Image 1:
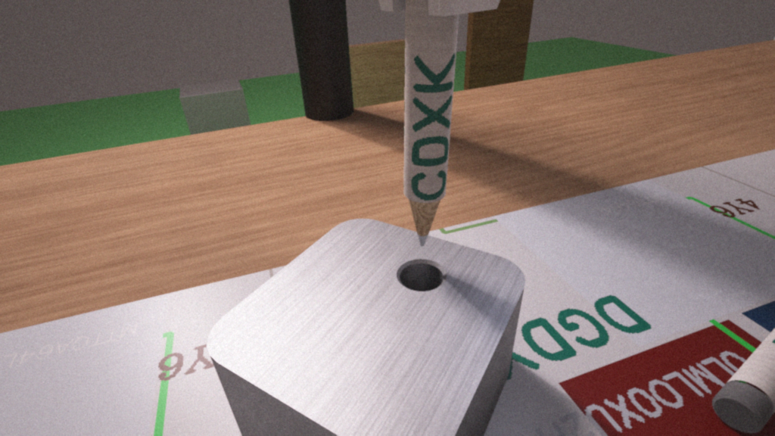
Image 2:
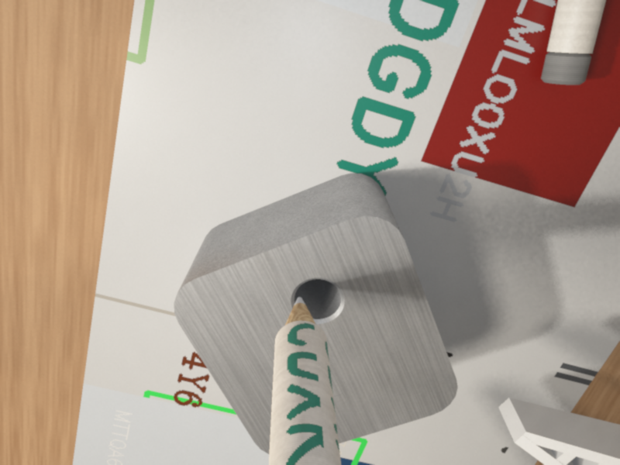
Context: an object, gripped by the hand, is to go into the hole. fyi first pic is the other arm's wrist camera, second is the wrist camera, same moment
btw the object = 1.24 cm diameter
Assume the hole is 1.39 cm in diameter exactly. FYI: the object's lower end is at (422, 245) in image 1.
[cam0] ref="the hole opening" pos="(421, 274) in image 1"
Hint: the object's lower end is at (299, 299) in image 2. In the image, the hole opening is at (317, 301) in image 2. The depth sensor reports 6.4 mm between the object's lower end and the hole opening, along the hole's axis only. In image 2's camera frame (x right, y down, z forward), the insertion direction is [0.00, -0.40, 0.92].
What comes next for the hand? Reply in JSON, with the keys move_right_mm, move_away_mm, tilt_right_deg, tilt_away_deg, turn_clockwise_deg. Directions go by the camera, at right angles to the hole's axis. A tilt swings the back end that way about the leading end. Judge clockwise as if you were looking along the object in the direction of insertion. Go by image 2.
{"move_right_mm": 5.2, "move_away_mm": 4.7, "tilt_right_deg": -2, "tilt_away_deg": 0, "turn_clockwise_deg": 0}

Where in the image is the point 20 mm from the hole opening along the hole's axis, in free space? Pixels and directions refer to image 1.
(421, 221)

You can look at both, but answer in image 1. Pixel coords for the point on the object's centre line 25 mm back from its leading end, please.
(425, 176)

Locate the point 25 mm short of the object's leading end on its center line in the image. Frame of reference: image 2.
(301, 356)

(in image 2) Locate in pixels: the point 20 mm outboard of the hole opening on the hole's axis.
(318, 343)

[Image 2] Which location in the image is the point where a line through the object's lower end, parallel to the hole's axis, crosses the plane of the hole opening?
(300, 287)

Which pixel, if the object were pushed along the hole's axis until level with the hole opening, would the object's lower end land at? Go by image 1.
(422, 260)

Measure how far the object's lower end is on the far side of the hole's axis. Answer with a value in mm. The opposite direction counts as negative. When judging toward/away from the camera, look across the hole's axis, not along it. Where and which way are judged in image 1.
+7.0
